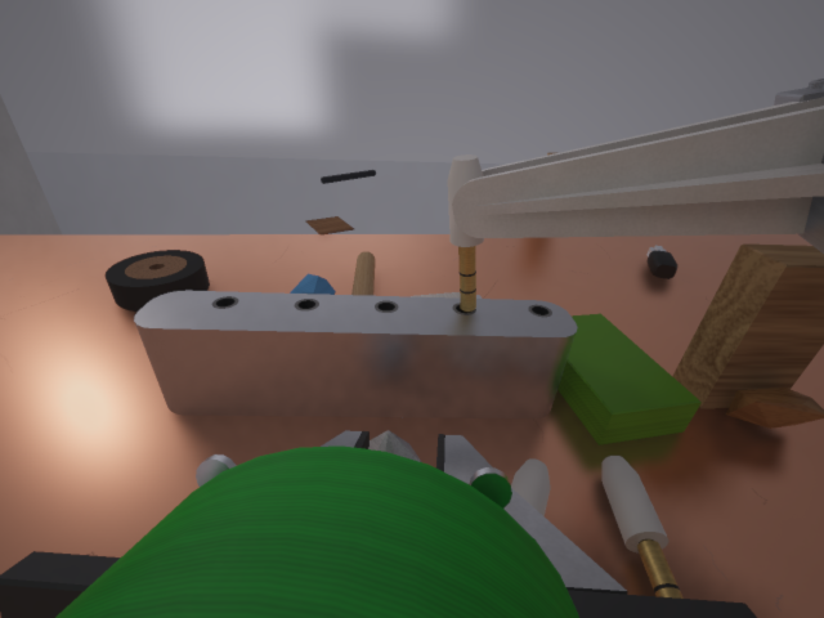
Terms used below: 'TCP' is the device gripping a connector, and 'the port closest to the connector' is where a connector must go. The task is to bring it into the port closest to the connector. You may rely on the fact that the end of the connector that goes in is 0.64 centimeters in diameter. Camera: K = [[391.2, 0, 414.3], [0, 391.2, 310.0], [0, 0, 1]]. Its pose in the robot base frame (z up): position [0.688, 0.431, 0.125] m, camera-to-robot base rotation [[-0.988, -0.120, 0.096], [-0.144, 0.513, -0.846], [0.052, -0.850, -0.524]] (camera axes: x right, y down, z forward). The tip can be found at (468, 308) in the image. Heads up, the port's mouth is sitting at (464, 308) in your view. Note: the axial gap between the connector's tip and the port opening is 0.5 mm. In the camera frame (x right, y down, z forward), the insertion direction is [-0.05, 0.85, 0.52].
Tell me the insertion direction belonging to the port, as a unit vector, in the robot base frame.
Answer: [0.00, 0.00, -1.00]

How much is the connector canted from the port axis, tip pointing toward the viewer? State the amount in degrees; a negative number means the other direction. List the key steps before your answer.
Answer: Tip at (468, 308)
50 mm back along its center line: (465, 184)
If it were straight, that would be at (486, 182)
The difference has a component of 2.0 px toward the viewer
At about 0.72 px/mm, that's 2.0 / 0.72 = 2.8 mm
Its tail end leans asin(2.8 / 50) = 3° that way, so its tip points away from the viewer
=> -3

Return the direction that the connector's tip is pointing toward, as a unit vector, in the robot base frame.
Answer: [-0.14, -0.05, -0.99]

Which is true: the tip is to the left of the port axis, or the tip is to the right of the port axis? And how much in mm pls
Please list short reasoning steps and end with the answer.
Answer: Tip at (468, 308), port at (464, 308)
Gap along the axis ≈ 0.5 mm
Pushed straight in, it lands at (468, 309)
Its miss has a component of 4.1 px to the right
Scale that way ≈ 2.48 px/mm
Offset = 4.1 / 2.48 = 1.7 mm
=> right, 1.7 mm

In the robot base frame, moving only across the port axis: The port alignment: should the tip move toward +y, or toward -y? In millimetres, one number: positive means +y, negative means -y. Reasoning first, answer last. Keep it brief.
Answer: Move to the right ≈ -1.6 mm, along [-1.00, 0.04, 0.00]
Move away from the viewer ≈ 0.4 mm, along [-0.04, -1.00, 0.00]
y: -1.6 × 0.04 + 0.4 × -1.0 = -0.5 mm
=> -0.5

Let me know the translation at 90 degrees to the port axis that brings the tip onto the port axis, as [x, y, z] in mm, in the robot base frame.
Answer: [1.6, -0.5, 0.0]

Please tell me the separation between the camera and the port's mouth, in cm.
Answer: 16.1 cm

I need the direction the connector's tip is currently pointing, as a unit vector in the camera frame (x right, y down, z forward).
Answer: [0.09, 0.83, 0.55]

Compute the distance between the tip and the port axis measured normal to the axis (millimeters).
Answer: 1.7 mm
